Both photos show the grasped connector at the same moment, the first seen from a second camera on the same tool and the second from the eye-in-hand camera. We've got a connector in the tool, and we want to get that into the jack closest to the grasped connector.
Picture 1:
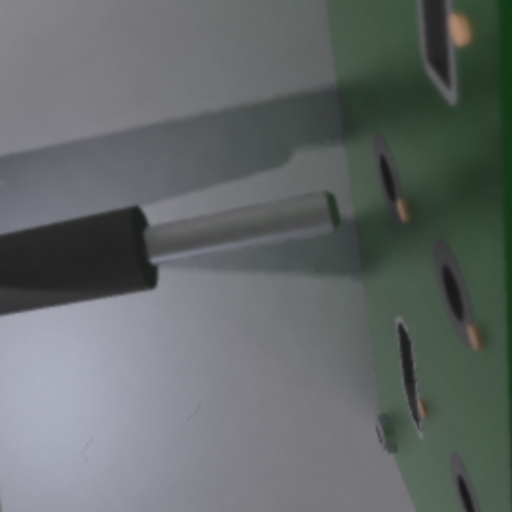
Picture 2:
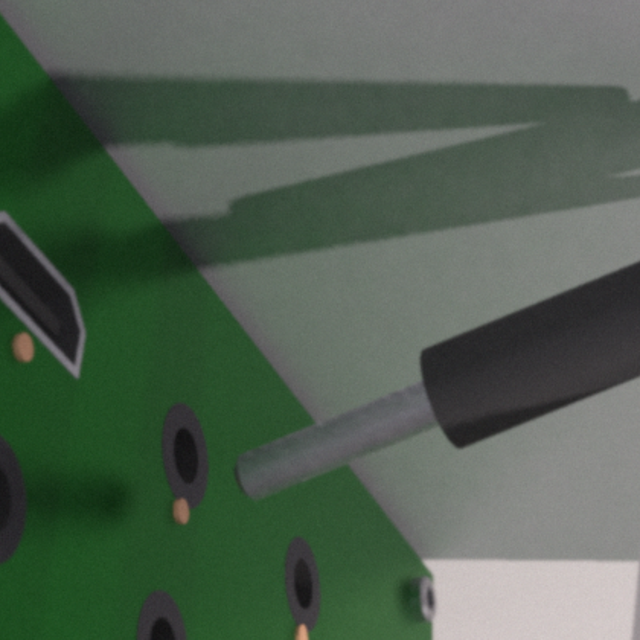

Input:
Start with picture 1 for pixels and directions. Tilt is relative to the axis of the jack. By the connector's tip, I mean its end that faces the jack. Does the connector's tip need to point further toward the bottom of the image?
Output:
No
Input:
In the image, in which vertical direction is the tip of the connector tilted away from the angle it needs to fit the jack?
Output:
Down
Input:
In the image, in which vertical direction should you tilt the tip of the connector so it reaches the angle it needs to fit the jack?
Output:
Up
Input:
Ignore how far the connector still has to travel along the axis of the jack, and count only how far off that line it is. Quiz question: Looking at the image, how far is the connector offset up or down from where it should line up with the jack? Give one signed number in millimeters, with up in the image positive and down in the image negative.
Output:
-1.8 mm
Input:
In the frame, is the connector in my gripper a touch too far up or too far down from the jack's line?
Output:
down
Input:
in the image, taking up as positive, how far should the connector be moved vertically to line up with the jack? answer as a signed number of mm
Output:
+1.8 mm
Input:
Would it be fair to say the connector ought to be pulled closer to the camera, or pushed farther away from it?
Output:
pushed
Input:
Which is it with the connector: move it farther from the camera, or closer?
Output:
Move it farther from the camera, 2.7 mm.
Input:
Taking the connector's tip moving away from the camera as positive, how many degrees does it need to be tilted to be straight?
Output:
11°
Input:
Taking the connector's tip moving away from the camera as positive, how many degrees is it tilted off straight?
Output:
-11°
